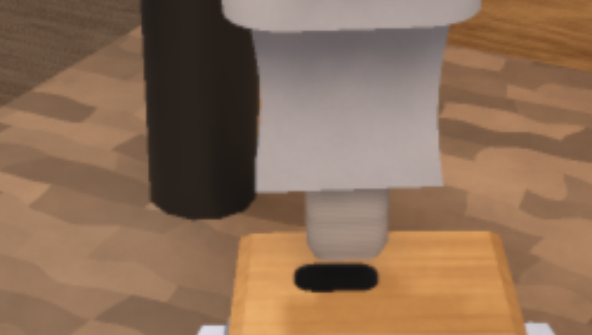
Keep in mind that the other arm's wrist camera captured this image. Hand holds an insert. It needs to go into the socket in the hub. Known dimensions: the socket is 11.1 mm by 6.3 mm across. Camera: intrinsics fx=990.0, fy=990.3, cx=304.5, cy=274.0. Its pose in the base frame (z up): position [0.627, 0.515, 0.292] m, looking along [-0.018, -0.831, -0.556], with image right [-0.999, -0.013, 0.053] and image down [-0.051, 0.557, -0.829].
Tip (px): (346, 249)
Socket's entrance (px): (336, 277)
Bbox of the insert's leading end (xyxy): [313, 239, 380, 260]
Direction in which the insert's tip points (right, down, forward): [0.02, 0.82, 0.57]
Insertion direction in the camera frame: [0.02, 0.82, 0.57]
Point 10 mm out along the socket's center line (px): (335, 213)
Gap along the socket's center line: 5.4 mm
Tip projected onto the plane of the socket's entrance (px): (346, 283)

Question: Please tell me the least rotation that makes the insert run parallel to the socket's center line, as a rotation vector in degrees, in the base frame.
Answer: [0, 0, 0]

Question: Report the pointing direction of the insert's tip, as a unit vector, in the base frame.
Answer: [-0.07, -0.01, -1.00]

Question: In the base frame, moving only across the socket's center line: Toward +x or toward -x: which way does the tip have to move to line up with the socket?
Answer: +x

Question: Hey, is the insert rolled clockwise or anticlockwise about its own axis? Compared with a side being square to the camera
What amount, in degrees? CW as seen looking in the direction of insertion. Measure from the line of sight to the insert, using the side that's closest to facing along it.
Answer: Anticlockwise, 4°

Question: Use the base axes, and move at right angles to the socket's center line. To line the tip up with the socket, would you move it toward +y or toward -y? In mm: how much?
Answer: -y, 1.5 mm

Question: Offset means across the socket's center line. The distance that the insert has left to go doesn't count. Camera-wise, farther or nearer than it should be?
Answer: Nearer

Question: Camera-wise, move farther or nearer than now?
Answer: Farther

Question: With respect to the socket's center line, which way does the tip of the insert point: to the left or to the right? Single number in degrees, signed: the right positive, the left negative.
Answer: 0
